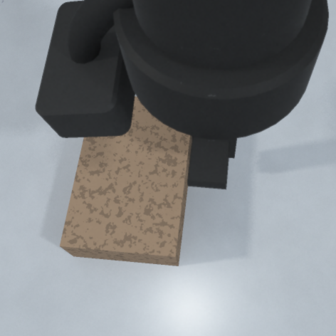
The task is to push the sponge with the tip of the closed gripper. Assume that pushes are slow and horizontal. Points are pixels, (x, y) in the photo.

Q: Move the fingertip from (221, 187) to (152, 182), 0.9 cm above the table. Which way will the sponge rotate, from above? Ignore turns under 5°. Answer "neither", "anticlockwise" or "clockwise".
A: neither

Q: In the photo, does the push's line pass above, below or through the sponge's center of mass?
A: Through it

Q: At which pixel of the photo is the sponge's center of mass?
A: (135, 177)

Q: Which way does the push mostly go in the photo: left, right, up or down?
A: left
